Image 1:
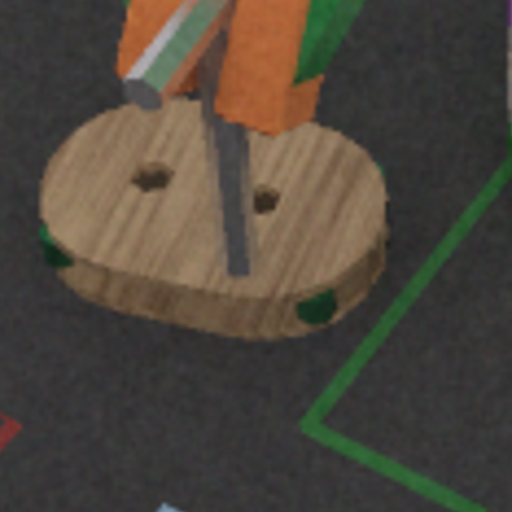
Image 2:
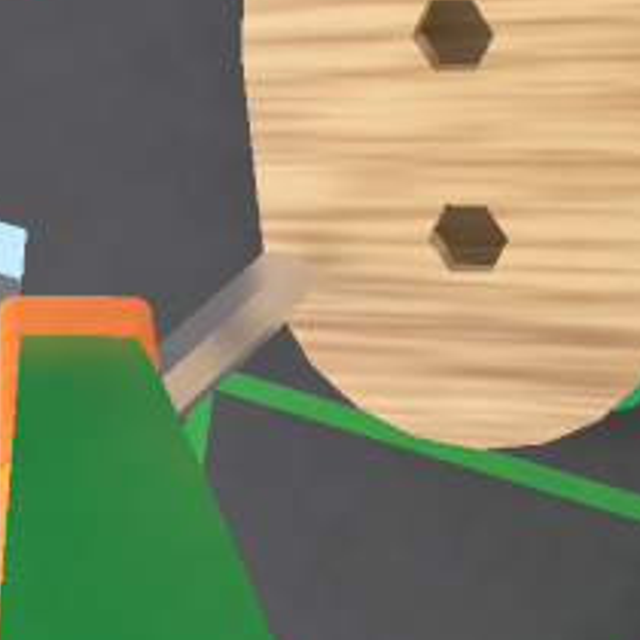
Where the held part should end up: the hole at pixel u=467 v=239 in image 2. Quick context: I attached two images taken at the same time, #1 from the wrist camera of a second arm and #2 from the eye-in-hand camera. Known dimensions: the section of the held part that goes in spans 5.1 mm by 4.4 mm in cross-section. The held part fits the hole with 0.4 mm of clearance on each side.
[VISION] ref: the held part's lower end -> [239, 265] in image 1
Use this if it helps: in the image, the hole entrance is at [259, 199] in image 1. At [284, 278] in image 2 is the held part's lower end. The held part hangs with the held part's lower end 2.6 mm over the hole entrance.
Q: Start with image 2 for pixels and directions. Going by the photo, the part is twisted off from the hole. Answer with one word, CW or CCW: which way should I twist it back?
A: CCW

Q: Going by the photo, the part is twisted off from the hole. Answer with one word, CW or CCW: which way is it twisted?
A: CW

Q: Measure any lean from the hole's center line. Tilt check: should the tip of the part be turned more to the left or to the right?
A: left

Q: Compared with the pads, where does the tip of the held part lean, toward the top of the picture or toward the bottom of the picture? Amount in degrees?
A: 0°

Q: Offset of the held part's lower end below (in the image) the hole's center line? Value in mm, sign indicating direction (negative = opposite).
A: 5
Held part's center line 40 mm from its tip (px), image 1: [215, 27]
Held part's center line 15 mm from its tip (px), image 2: [196, 358]
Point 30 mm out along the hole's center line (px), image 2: [316, 405]
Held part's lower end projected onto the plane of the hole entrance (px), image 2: [297, 266]
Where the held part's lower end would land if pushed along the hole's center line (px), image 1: [240, 279]

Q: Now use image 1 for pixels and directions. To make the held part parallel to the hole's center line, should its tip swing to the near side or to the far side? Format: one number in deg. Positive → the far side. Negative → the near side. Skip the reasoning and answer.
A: -2

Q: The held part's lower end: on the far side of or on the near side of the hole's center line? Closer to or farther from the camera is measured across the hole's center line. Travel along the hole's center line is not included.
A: Near side
